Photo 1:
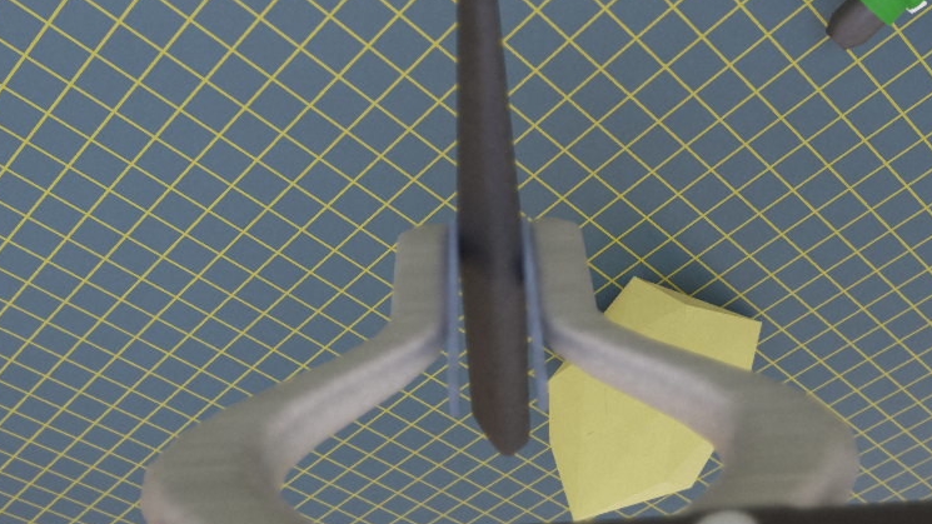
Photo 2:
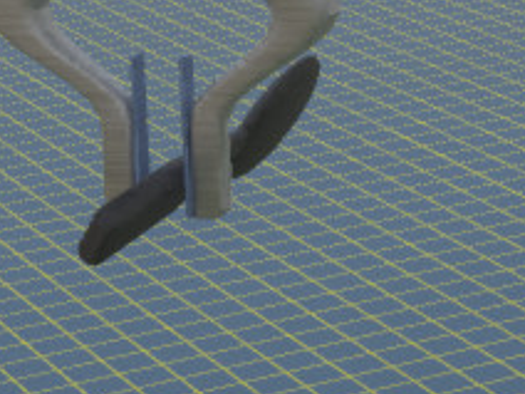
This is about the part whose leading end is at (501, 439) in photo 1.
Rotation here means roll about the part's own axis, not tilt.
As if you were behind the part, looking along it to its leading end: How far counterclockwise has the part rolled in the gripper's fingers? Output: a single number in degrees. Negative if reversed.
31

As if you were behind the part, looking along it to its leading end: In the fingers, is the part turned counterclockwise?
Yes

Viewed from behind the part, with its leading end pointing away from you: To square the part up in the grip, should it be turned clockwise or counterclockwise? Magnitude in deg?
31° clockwise

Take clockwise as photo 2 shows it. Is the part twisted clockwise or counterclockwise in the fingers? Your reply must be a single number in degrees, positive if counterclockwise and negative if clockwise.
-31
